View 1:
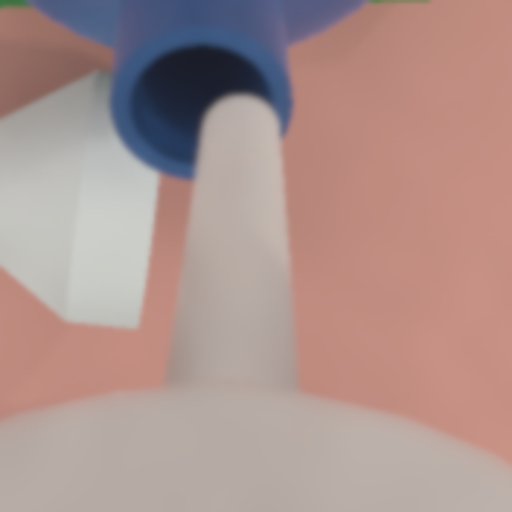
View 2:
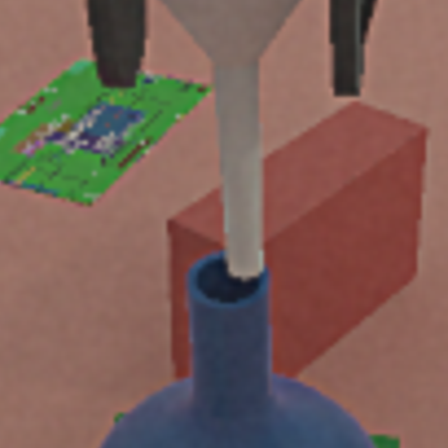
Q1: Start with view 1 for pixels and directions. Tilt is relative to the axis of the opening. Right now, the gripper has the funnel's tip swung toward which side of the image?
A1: Right

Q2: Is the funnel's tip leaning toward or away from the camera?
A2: It's leaning away from the camera.

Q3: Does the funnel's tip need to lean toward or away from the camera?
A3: It needs to lean toward the camera.

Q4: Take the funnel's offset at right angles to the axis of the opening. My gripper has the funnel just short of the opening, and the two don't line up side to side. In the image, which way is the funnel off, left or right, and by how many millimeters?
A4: Right, 3.1 mm
